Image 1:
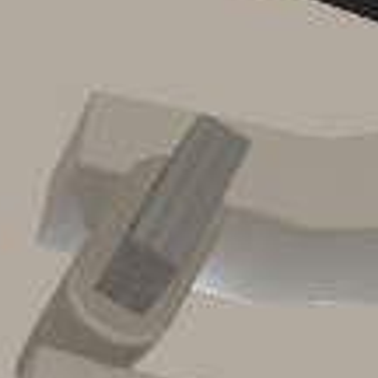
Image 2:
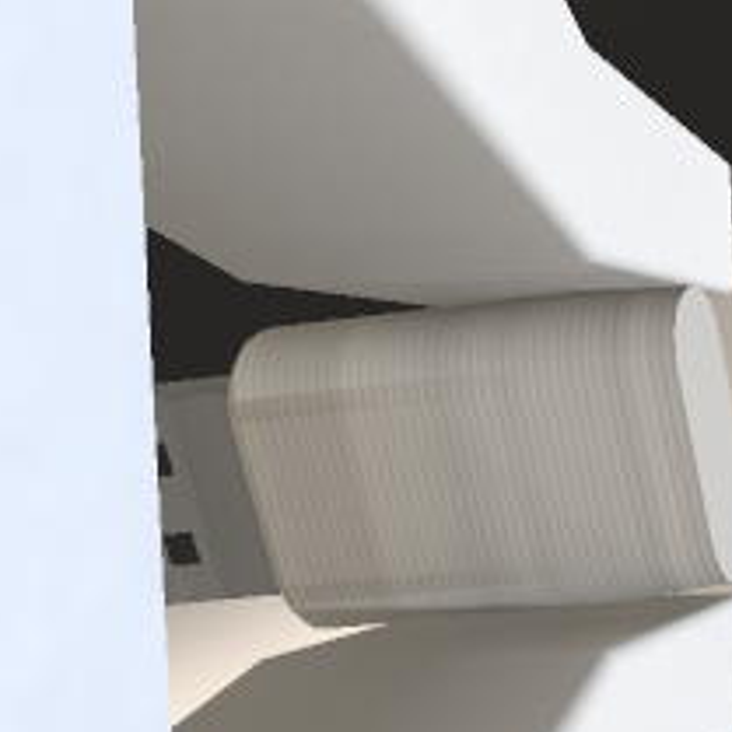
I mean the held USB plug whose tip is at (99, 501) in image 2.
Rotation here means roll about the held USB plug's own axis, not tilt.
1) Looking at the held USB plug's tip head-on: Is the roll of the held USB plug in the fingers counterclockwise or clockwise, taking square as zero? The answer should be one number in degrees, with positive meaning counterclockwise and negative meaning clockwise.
-17
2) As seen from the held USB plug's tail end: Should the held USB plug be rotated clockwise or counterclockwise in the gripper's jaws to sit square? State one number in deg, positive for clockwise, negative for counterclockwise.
17
